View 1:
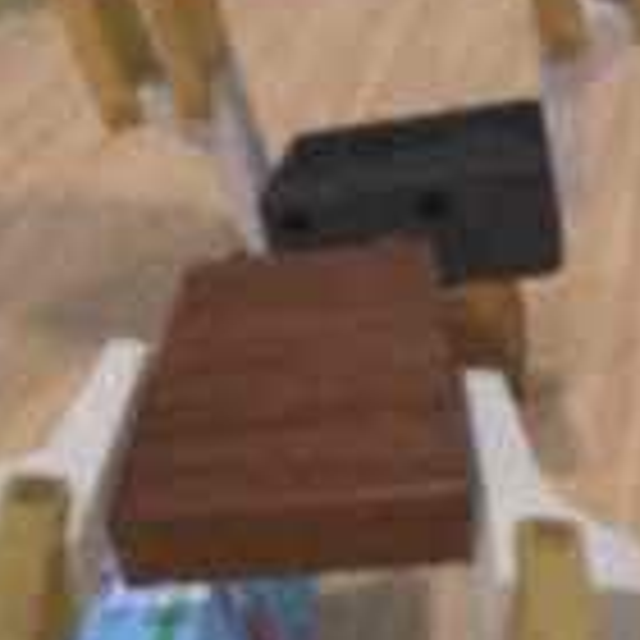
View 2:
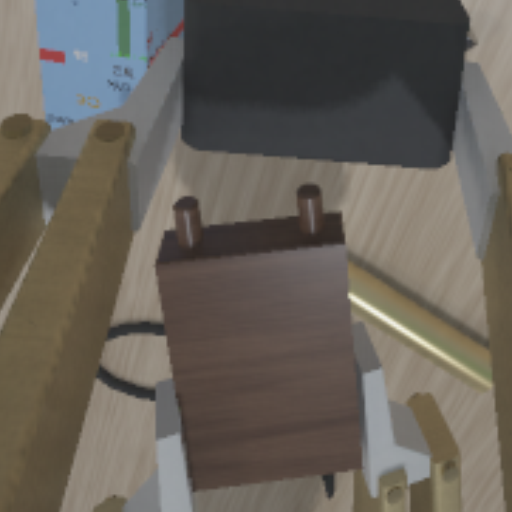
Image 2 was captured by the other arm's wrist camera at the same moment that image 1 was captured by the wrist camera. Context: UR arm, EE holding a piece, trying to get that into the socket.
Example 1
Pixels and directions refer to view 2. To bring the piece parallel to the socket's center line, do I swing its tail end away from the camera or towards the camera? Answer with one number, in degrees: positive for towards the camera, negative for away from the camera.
-1.3
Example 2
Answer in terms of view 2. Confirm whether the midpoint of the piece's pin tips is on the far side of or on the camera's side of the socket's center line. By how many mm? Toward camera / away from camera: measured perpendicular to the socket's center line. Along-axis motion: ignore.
0.6 mm to the far side
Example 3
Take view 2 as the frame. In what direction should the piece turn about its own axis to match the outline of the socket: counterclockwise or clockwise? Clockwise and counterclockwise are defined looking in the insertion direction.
Counterclockwise
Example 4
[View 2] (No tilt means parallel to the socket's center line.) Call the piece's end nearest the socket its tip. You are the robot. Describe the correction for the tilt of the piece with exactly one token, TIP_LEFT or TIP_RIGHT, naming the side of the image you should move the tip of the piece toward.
TIP_RIGHT
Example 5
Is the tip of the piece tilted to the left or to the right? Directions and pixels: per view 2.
The tip is tilted to the left.
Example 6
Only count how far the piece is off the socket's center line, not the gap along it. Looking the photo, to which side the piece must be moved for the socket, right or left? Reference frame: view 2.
Right
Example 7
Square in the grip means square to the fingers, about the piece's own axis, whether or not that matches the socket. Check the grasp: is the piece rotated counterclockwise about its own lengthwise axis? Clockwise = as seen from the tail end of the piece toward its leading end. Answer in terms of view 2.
Yes
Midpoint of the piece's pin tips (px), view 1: [315, 254]
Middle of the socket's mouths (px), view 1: [362, 216]
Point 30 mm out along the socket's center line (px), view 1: [336, 298]
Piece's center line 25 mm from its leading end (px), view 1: [309, 324]
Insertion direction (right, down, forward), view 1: [0.18, -0.45, 0.88]
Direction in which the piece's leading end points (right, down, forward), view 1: [0.03, -0.41, 0.91]
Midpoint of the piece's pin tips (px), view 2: [247, 195]
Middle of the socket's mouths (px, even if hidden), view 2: [281, 143]
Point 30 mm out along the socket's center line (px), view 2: [273, 262]
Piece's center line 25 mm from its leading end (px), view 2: [258, 292]
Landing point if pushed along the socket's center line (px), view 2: [250, 141]
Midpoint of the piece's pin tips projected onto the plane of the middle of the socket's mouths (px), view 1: [328, 221]
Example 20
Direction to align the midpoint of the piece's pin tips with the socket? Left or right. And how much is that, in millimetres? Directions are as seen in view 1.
5.8 mm right
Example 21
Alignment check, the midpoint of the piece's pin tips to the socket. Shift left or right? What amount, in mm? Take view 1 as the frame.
5.8 mm right
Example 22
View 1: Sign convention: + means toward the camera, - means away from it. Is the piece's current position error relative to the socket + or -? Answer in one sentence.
The error is -.
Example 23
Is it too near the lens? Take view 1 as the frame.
No
